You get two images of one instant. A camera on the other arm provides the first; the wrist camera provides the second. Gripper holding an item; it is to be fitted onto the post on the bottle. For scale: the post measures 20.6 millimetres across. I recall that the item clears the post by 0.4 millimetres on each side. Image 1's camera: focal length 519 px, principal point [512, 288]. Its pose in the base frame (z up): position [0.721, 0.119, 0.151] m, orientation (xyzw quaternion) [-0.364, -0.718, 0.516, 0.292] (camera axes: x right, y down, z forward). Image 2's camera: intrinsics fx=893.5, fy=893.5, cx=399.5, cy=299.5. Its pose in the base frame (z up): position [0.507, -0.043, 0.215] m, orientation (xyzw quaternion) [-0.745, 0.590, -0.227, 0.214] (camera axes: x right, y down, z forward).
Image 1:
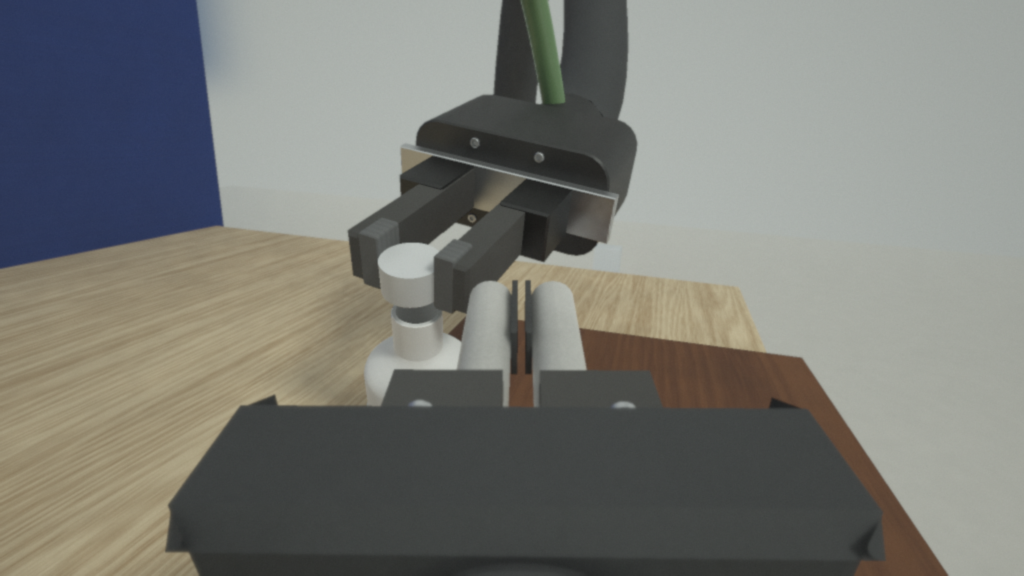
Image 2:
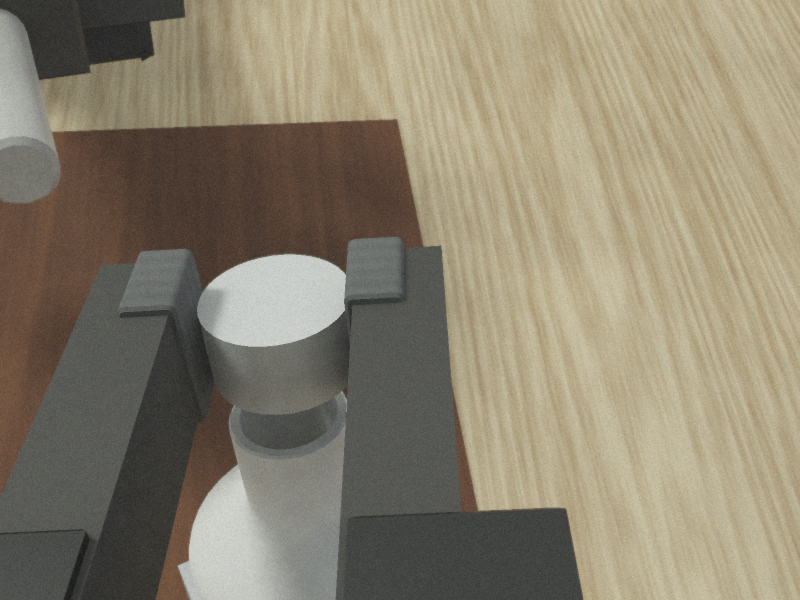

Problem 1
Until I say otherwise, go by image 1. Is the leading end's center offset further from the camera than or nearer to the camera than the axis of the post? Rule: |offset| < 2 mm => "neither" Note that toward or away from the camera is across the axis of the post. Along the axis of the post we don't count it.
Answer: neither

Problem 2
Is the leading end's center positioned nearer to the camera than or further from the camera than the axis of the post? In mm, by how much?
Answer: 0.4 mm further

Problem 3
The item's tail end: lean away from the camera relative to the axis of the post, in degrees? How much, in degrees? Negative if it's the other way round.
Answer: -1.0

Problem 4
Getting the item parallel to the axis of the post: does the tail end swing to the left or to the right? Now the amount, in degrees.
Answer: 0.5° right

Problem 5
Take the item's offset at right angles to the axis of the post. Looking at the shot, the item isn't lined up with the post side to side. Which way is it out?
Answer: Left
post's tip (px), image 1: [416, 310]
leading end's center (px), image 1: [412, 289]
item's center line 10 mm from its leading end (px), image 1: [411, 268]
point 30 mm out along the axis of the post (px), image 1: [413, 246]
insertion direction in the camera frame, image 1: [-0.07, 0.81, 0.58]
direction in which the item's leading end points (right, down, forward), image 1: [-0.06, 0.80, 0.60]
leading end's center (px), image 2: [287, 365]
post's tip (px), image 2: [288, 412]
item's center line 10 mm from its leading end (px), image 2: [278, 316]
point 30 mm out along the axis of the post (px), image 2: [260, 270]
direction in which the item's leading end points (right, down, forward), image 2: [0.07, 0.80, 0.59]
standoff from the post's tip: 10.5 mm
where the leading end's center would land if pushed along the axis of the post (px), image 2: [296, 410]
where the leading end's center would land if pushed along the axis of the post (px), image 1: [413, 310]

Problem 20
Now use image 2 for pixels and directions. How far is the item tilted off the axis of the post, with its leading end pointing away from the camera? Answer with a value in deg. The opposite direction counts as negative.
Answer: -1.2

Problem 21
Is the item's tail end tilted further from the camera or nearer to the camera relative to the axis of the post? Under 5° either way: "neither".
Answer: neither

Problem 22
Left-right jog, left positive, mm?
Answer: 1.3 mm
